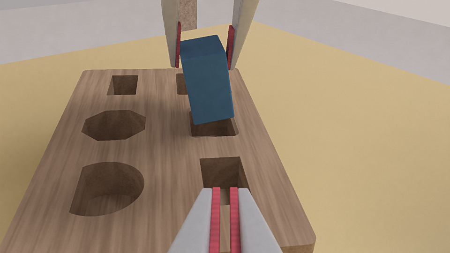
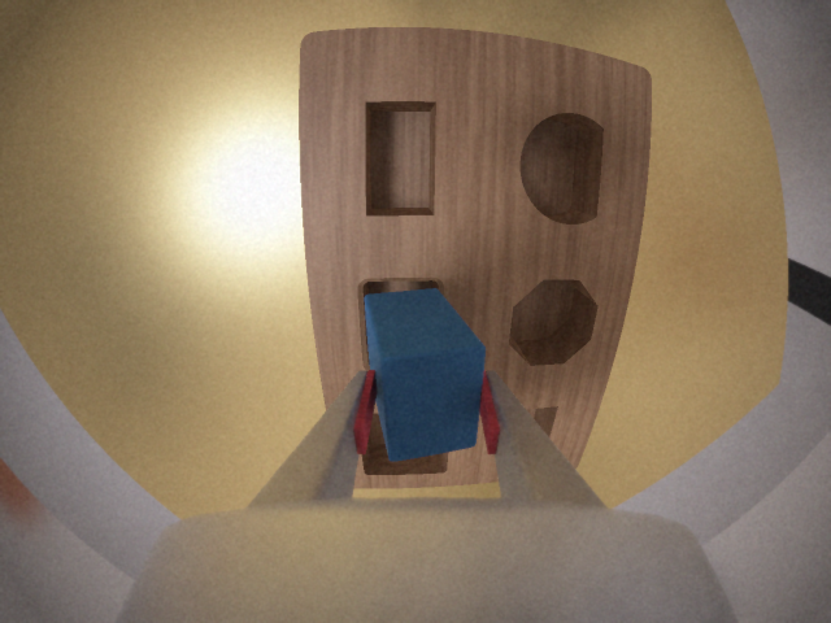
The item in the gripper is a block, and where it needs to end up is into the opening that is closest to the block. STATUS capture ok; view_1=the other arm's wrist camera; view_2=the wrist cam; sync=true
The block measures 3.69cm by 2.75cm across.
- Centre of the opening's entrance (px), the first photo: (211, 120)
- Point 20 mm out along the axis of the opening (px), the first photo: (211, 95)

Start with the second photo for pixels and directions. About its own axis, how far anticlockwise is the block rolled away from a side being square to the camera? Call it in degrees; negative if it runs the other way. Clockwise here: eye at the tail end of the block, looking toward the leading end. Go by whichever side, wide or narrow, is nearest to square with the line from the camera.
-18.6
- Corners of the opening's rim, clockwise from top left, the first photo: (188, 108), (227, 107), (236, 134), (192, 136)
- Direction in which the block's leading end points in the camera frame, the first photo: [0.13, 0.84, 0.52]
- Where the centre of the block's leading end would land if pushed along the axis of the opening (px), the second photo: (402, 323)
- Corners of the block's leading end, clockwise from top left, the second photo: (365, 295), (436, 289), (435, 370), (372, 378)
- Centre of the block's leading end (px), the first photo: (211, 108)
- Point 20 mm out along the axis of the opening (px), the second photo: (402, 352)
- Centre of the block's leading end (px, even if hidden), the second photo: (403, 335)

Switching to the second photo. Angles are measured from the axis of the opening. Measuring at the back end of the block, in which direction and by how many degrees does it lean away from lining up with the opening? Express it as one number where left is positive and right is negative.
-10.0°
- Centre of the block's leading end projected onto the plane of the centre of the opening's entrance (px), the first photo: (210, 122)
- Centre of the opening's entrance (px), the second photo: (401, 328)

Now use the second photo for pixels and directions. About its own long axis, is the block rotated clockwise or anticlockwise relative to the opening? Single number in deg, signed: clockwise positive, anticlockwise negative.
-0.7

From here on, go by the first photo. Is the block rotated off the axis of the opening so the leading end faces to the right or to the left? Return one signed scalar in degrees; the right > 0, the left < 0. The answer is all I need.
9.9

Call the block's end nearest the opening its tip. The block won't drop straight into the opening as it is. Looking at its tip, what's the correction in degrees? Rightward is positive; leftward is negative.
-9.9°

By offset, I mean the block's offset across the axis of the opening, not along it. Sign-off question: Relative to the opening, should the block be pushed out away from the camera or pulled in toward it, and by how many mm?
Out away from the camera, 2 mm

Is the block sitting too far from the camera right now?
No
